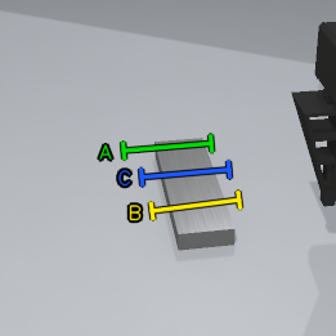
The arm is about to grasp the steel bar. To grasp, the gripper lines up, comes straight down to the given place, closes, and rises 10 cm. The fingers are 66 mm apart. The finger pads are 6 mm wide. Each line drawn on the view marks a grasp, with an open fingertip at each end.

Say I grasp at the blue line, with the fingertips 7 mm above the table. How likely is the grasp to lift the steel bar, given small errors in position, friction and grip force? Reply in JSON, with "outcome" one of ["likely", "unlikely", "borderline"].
{"outcome": "likely"}
